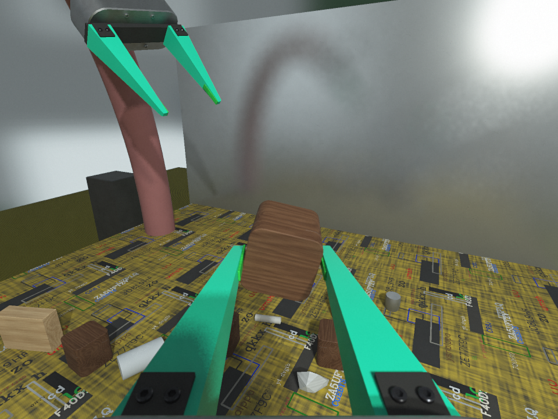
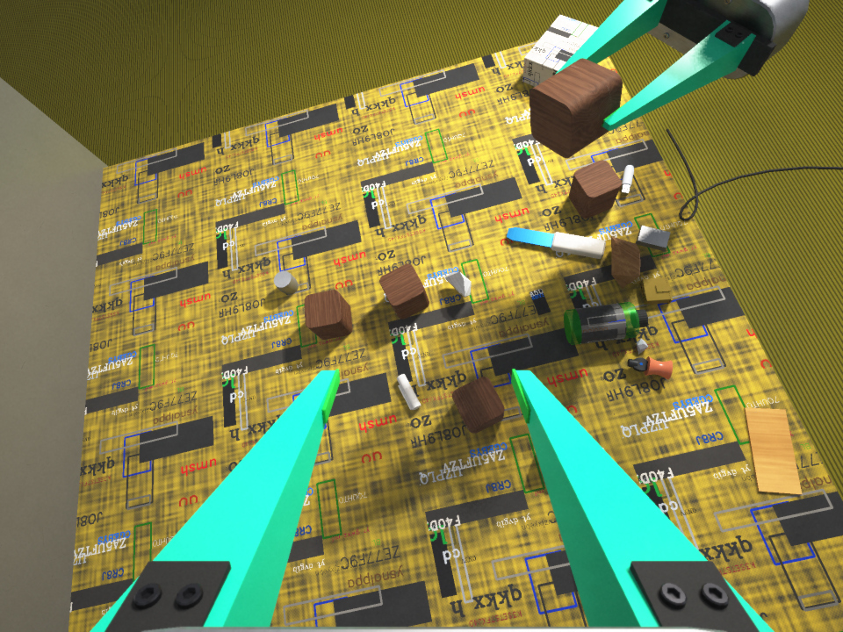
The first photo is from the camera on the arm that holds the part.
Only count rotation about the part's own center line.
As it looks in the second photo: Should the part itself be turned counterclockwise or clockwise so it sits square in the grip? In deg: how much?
clockwise, 13°

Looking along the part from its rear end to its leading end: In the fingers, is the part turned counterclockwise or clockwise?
clockwise
